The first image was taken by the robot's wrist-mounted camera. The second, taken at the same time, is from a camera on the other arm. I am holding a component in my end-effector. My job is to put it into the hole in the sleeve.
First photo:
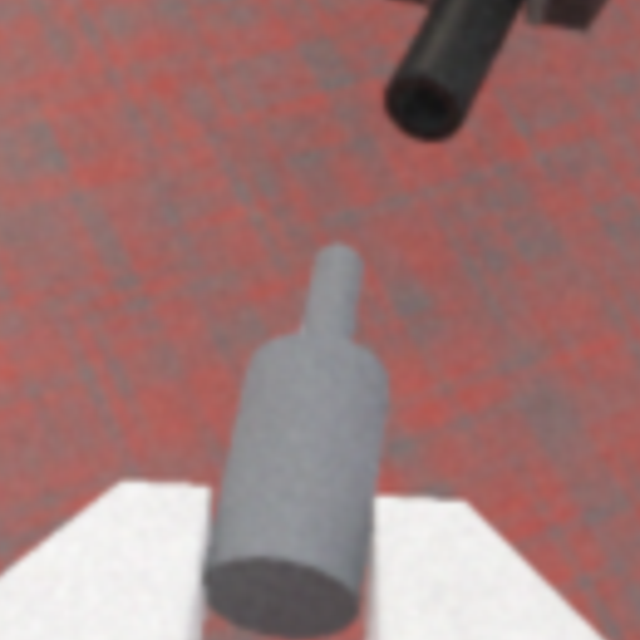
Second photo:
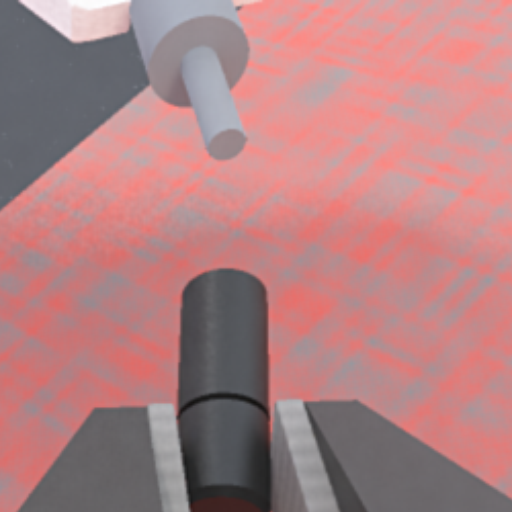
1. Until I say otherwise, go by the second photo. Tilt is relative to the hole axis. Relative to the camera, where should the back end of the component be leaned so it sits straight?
Away from the camera
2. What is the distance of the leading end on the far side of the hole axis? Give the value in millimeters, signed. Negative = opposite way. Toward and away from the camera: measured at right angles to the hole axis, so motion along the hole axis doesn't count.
0.0
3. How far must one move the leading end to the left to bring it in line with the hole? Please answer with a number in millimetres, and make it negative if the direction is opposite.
0.1
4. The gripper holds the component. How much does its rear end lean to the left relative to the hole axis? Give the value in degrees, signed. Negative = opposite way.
14
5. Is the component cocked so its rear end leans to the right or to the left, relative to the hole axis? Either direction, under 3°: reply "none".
left
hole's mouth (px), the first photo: (422, 109)
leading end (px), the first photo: (339, 262)
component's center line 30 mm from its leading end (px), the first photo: (286, 559)
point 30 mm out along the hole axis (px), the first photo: (300, 338)
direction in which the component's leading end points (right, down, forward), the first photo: [0.17, -0.84, 0.52]
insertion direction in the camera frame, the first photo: [0.40, -0.79, 0.47]
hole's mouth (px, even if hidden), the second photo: (224, 295)
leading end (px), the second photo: (226, 145)
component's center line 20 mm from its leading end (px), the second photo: (185, 26)
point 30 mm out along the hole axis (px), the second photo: (226, 87)
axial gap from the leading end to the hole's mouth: 20.8 mm
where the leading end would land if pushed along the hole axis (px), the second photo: (225, 295)
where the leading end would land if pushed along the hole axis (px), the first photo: (420, 109)
